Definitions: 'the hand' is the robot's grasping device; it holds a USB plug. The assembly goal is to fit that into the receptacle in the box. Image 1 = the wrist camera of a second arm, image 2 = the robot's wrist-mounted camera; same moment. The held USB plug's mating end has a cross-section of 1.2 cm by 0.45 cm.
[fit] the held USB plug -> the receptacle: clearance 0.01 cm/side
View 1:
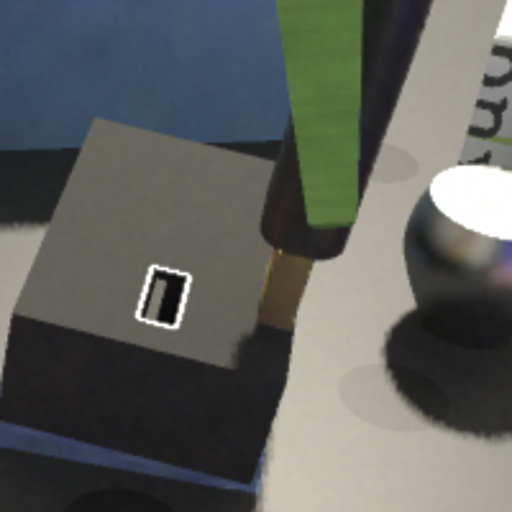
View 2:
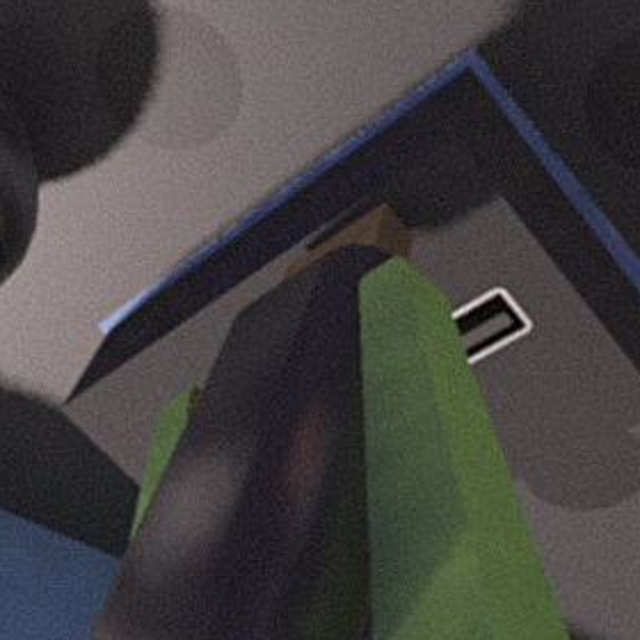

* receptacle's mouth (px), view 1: [164, 296]
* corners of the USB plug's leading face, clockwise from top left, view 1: [265, 273], [298, 281], [290, 332], [255, 323]
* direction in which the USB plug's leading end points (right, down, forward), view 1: [-0.15, 0.71, 0.69]
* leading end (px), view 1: [277, 302]
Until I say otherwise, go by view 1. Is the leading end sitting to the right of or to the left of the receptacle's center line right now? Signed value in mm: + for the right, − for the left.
14.1
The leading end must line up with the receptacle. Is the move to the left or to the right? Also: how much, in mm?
left, 14.1 mm
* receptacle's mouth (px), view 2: [460, 338]
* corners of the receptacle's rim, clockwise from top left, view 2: [396, 351], [499, 290], [528, 326], [424, 383]
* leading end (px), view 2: [348, 253]
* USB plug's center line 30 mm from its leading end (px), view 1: [349, 85]
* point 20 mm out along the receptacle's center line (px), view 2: [441, 469]
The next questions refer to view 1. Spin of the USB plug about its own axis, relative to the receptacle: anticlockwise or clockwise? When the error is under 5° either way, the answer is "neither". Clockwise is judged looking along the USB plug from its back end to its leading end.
neither
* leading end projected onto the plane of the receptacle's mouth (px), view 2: [352, 243]
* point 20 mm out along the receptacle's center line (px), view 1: [199, 158]
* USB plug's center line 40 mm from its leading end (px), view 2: [248, 552]
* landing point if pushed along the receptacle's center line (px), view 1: [273, 314]
